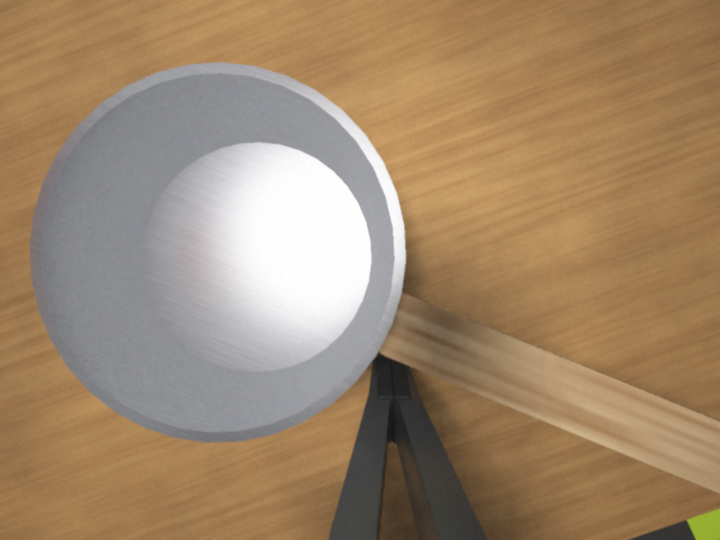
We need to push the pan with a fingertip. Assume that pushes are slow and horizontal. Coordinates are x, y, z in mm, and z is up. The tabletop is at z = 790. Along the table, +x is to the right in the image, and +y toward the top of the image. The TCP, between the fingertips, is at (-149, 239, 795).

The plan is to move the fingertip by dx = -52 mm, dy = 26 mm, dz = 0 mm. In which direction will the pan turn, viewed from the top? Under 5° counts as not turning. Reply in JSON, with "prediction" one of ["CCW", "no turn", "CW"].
{"prediction": "CW"}

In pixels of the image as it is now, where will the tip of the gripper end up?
(271, 320)

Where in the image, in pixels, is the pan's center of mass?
(273, 267)
